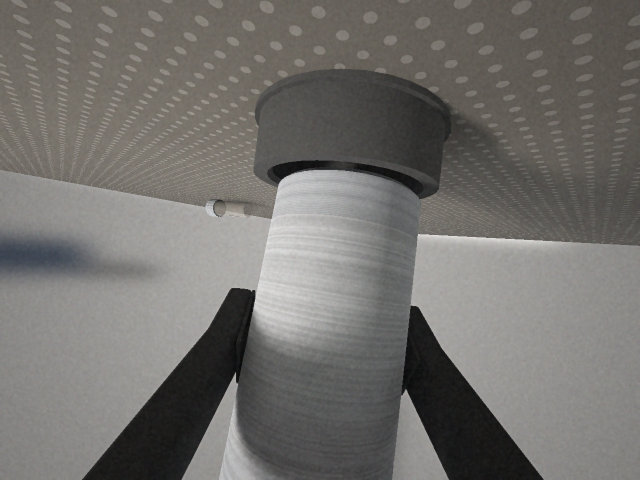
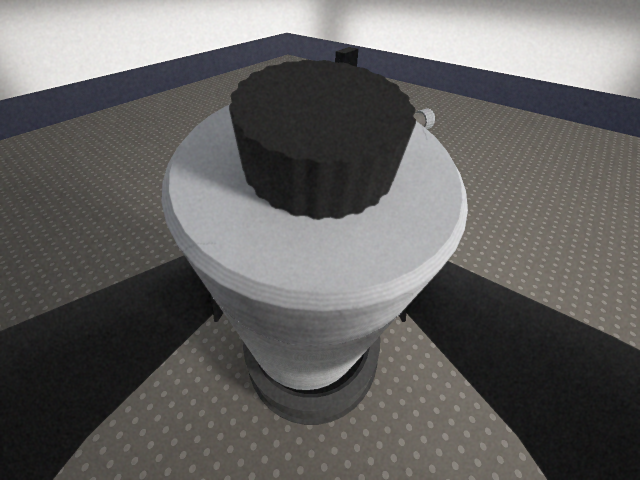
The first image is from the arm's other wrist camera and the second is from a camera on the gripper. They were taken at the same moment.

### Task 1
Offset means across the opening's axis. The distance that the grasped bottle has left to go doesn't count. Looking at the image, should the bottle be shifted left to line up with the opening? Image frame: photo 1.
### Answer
Yes
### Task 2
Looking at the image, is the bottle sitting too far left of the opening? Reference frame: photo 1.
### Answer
No
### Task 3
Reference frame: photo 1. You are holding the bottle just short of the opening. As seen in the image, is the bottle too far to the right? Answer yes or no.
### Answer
Yes
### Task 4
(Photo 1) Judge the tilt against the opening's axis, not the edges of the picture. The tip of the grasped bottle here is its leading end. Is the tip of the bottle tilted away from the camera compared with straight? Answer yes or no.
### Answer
yes
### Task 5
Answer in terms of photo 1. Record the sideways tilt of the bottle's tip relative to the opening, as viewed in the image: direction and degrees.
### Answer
Right, 2°
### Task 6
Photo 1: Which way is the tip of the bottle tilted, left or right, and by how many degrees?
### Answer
Right, 2 degrees
